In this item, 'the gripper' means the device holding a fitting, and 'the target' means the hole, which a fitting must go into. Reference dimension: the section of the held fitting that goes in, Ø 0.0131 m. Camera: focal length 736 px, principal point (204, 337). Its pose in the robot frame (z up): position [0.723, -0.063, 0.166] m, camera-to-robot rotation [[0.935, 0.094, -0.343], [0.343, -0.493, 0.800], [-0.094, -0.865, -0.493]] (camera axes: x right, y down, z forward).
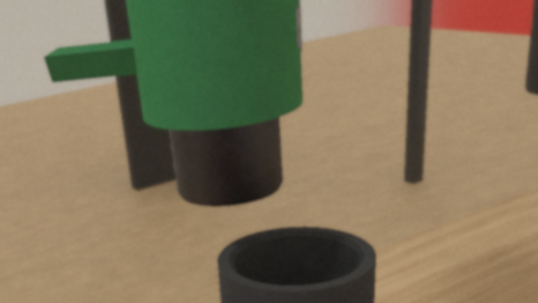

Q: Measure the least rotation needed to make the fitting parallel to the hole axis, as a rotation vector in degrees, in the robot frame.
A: [0, 2, 0]
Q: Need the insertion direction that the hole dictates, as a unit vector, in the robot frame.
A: [-0.01, 0.00, -1.00]
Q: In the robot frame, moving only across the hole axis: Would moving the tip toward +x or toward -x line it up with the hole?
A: +x
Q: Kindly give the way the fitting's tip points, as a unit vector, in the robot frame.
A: [0.01, 0.01, -1.00]
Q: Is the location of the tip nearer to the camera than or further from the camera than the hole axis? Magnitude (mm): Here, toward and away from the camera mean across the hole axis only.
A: 7.3 mm further
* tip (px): (230, 188)
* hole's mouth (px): (295, 255)
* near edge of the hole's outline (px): (299, 283)
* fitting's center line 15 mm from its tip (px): (218, 61)
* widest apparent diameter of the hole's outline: 126 px
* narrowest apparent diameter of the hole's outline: 51 px
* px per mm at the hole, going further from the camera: 3.5
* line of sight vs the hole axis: 66.1°
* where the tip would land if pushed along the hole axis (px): (233, 235)
